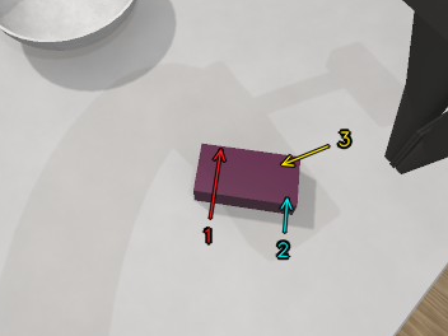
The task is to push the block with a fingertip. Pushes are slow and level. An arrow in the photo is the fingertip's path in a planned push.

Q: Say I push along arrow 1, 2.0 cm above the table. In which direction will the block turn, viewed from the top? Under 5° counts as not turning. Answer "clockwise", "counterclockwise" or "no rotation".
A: clockwise
